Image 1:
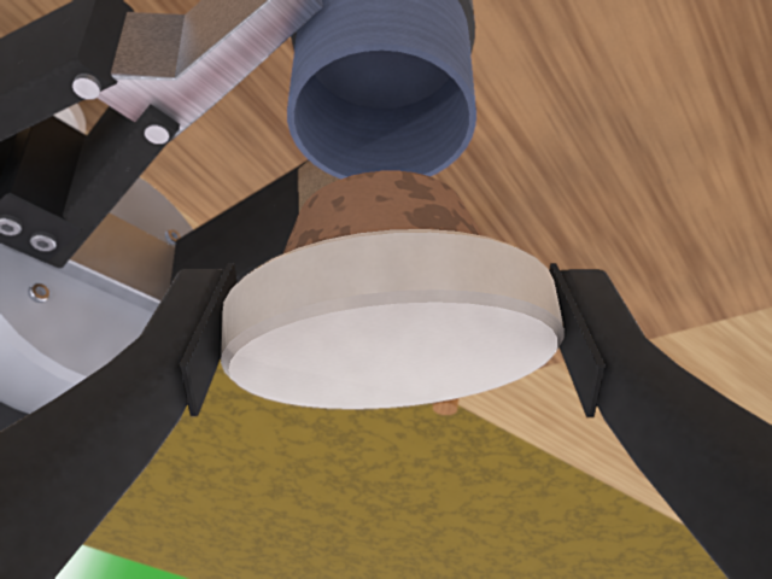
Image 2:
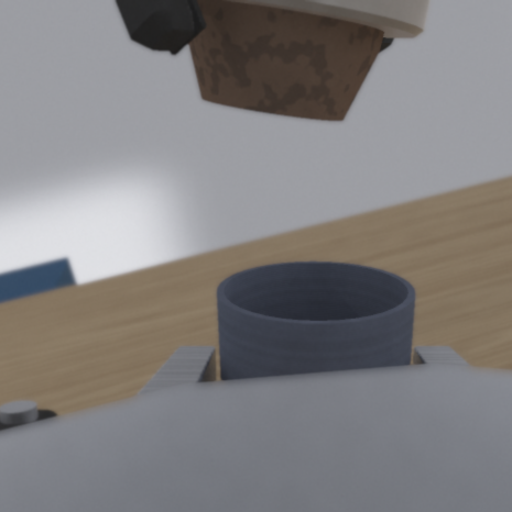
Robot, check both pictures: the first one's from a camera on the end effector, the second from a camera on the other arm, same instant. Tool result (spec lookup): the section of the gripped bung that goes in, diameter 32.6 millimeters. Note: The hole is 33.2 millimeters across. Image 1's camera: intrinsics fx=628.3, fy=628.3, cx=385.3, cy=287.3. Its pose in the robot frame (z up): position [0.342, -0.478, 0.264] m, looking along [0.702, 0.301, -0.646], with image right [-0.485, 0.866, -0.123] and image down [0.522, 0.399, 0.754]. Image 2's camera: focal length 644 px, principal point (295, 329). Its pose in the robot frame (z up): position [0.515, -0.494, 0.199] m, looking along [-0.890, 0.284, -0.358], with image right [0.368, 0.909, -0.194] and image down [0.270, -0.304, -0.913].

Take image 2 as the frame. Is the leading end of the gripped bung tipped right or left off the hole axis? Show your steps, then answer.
Leading end at (273, 109)
10 mm back along its center line: (281, 46)
If it were straight, that would be at (272, 46)
The difference has a component of 8.7 px right
At about 5.98 px/mm, that's 8.7 / 5.98 = 1.5 mm
Its tail end leans asin(1.5 / 10) = 9° that way, so its leading end points left
Answer: Left

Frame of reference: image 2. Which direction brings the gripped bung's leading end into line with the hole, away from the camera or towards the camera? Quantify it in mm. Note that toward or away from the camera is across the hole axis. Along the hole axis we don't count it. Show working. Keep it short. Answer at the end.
Image 2: leading end at (273, 109), hole at (315, 288)
Image 1: leading end at (381, 219), hole at (381, 124)
Let g be the gap along the axis, d the offset away from image 2's camera, and s the offset to the right in image 2
s ≈ -7.5 mm
In image 2 it looks 30.9 mm out along the axis: 0.95 g + 0.31 d + 0.01 s = 30.9
In image 1 it looks 0.1 mm across the axis (right is positive): 0.76 d + 0.64 s = 0.1
Solving: g = 30.5 mm, d = 6.4 mm
Answer: Towards, 6.4 mm

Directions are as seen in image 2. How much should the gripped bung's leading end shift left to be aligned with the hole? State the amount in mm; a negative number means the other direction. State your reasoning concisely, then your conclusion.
Leading end at (273, 109), hole at (315, 288)
Gap along the axis ≈ 30.4 mm
Pushed straight in, it lands at (275, 277)
Its miss has a component of 40.4 px left
Scale that way ≈ 5.38 px/mm
Offset = 40.4 / 5.38 = 7.5 mm
Answer: -7.5
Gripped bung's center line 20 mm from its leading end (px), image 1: (392, 343)
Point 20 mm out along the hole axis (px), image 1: (380, 206)
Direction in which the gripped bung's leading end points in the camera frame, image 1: [-0.08, -0.90, 0.42]
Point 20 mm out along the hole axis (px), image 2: (317, 176)
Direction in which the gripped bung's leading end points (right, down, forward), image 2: [-0.15, 0.92, 0.38]
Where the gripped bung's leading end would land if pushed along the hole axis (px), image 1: (382, 82)
